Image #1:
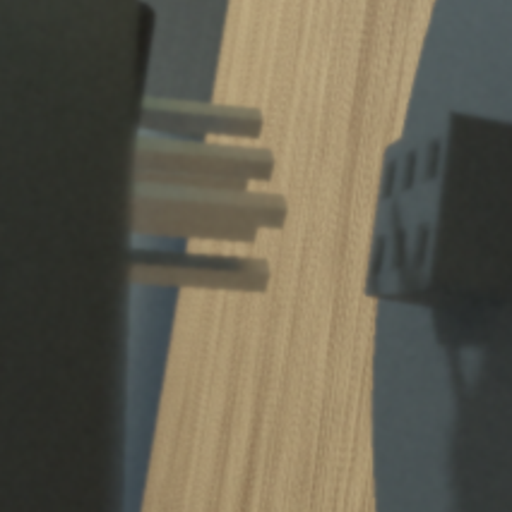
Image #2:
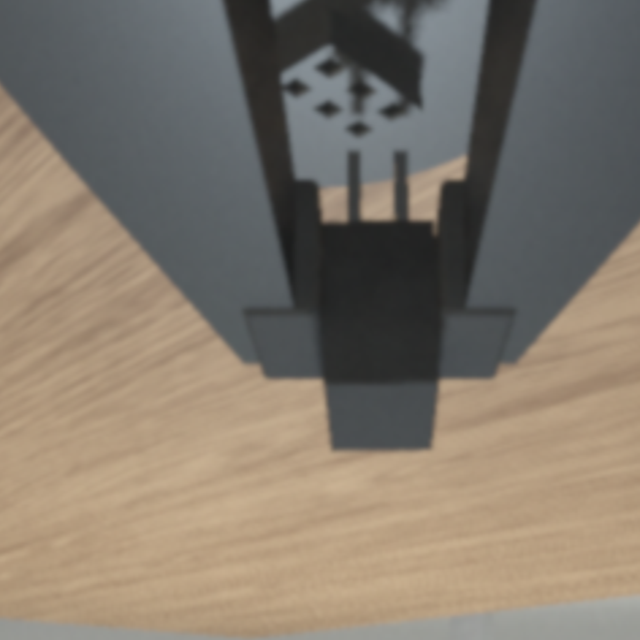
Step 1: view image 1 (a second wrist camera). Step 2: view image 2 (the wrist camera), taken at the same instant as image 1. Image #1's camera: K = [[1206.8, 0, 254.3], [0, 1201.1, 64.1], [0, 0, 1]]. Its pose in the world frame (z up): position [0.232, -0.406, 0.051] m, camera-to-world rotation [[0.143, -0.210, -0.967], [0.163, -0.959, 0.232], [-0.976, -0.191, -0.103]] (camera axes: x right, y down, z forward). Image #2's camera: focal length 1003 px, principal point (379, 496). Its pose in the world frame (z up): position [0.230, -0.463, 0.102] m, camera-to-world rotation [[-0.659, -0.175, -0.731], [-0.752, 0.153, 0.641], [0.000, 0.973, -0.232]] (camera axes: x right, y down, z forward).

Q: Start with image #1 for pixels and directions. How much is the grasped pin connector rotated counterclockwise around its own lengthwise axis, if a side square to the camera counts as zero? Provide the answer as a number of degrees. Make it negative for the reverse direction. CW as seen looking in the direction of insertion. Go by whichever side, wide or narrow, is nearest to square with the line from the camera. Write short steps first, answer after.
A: Across its tip, its midline runs from (252, 236) to (273, 155)
Square to the camera, that would run from (258, 246) to (267, 147)
So it's rolled about 35° clockwise
=> -35

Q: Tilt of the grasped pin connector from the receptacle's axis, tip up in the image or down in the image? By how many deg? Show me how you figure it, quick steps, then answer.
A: Tip at (262, 196)
10 mm back along its center line: (112, 183)
If it were straight, that would be at (113, 169)
The difference has a component of 13.9 px down in the image
At about 15.42 px/mm, that's 13.9 / 15.42 = 0.9 mm
Its rear end leans asin(0.9 / 10) = 5° that way, so its tip points up in the image
=> 5° up

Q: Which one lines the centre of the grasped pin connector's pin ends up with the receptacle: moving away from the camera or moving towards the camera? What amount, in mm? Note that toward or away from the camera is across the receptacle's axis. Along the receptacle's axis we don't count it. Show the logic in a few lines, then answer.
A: Image #1: tip at (262, 196), receptacle at (403, 210)
Image #2: tip at (377, 186), receptacle at (344, 100)
Let g be the gap along the axis, d the offset away from image #1's camera, and s the offset downward in image #1
s ≈ 0.8 mm
In image #1 it looks 9.3 mm out along the axis: 0.97 g + 0.24 d = 9.3
In image #2 it looks 3.7 mm across the axis (right is positive): 0.59 d + 0.81 s = 3.7
Solving: g = 8.3 mm, d = 5.2 mm
=> 5.2 mm towards

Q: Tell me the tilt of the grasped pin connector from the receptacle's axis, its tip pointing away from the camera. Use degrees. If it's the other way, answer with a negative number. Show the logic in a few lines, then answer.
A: If it were straight, the grasped pin connector would be seen about 83° from end-on
It's seen about 76° from end-on
Its rear end leans 83 - 76 = 7° towards the camera, so its tip points away from the camera
=> 7

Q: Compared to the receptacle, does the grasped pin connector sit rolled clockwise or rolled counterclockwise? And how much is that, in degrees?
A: 41° clockwise
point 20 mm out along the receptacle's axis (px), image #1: (87, 152)
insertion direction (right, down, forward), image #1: [0.98, 0.19, 0.10]
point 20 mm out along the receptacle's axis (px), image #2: (343, 265)
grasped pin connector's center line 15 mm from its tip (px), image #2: (379, 299)
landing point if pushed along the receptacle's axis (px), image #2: (377, 121)
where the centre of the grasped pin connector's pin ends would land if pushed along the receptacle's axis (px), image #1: (382, 218)

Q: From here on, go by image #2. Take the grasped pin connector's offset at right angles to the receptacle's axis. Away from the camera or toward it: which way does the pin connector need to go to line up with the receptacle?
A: toward

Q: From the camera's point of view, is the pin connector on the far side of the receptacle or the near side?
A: The far side

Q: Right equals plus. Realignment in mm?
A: -3.7 mm

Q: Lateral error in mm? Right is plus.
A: 3.7 mm
